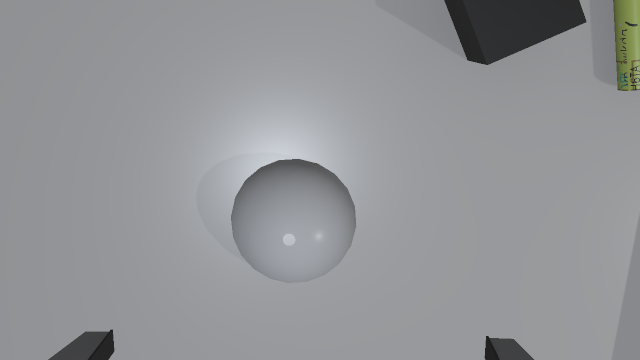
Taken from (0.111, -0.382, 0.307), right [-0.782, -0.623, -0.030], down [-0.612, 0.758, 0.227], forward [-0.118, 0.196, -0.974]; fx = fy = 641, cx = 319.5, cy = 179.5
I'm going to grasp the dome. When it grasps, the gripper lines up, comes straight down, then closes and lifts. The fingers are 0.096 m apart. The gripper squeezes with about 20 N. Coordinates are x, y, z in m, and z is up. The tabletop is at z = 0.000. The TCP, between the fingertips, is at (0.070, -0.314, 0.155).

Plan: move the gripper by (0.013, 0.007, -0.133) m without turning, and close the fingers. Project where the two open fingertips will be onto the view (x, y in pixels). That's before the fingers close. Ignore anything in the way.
(181, 200) and (389, 202)

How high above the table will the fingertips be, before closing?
0.022 m

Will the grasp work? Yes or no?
No
